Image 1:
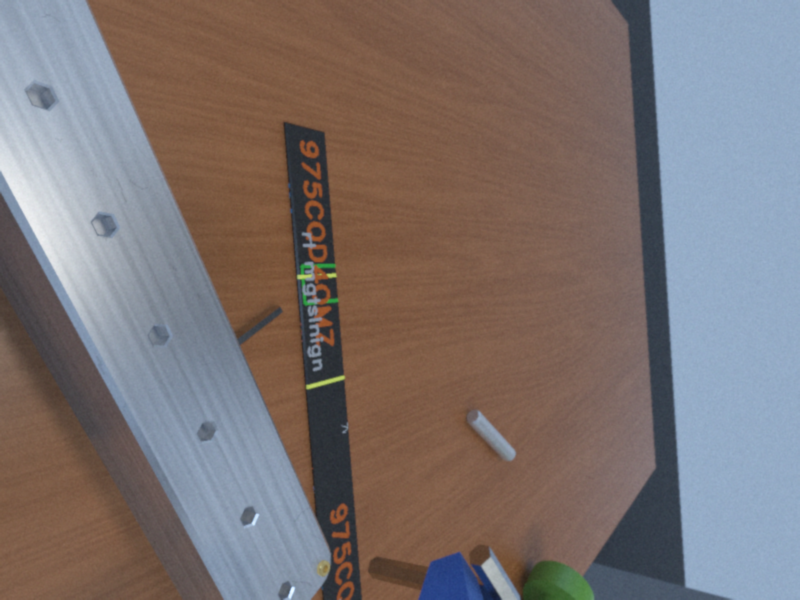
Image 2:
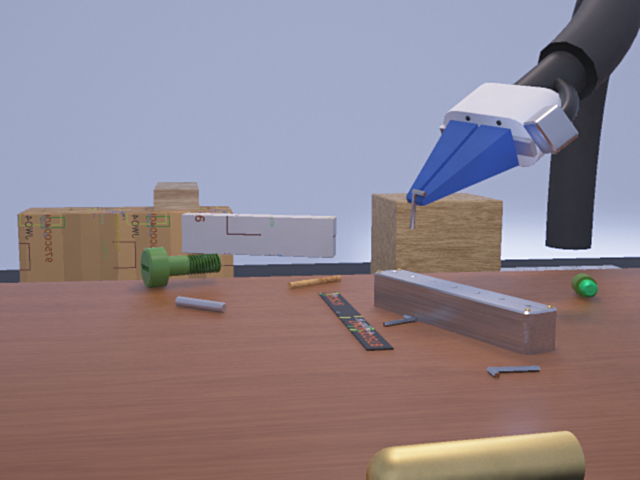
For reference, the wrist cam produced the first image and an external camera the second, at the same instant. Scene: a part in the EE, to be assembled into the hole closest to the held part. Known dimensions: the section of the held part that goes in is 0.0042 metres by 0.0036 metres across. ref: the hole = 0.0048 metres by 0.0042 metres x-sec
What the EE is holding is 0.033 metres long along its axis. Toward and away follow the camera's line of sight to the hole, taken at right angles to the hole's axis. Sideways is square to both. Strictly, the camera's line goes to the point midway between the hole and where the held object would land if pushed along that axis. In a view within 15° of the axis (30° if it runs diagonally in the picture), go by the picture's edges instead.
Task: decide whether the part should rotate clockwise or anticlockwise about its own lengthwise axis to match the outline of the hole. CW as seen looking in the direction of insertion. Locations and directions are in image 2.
Clockwise
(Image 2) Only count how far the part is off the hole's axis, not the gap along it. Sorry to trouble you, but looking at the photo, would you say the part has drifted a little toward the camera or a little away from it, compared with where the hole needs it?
away
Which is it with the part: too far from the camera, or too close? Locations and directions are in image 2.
Too far from the camera, 2.2 mm.
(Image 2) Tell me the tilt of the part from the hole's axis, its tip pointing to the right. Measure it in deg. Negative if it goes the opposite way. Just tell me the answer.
-4
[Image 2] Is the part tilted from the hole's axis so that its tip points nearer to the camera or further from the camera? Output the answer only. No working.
Further
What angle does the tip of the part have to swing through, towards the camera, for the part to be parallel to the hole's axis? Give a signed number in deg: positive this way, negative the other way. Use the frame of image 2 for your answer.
6
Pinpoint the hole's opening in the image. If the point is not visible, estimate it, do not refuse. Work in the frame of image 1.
(249, 516)
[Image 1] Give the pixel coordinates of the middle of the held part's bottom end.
(373, 567)
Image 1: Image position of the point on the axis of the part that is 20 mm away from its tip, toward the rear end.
(452, 584)
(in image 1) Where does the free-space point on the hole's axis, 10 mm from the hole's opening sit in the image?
(275, 525)
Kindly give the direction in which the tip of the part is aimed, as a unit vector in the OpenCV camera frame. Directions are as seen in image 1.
[-0.76, 0.16, 0.63]
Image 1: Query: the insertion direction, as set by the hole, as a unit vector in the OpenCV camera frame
[-0.79, 0.04, 0.61]
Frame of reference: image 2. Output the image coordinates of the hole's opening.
(413, 276)
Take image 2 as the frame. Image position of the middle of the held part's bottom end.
(411, 228)
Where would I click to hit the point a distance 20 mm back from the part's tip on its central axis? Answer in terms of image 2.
(413, 205)
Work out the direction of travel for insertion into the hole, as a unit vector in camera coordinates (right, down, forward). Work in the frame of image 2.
[-0.01, 0.99, 0.13]
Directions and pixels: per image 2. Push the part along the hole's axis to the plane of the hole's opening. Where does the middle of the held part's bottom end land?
(410, 276)
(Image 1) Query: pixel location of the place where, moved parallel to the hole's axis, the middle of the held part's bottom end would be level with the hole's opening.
(254, 525)
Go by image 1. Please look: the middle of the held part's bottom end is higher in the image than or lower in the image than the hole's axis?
Lower
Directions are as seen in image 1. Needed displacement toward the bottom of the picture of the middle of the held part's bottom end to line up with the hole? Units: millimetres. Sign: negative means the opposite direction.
-1.4
